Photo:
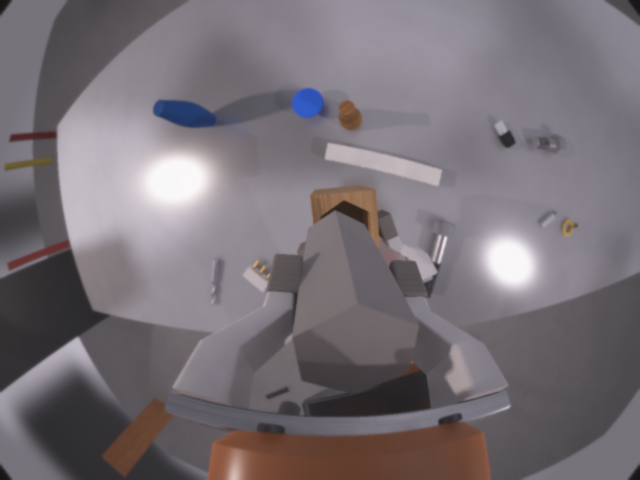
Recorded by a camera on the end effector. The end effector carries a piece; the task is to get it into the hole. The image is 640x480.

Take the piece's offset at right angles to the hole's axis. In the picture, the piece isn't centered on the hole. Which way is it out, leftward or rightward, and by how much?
Leftward, 6 mm

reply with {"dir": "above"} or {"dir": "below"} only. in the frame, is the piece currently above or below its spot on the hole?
{"dir": "below"}

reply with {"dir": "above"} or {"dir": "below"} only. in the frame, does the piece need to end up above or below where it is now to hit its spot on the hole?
{"dir": "above"}

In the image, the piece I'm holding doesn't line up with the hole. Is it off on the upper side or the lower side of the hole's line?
lower

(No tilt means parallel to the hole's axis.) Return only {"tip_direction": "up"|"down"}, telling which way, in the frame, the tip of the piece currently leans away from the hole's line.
{"tip_direction": "up"}

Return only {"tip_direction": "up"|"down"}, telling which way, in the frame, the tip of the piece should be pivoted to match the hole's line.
{"tip_direction": "down"}
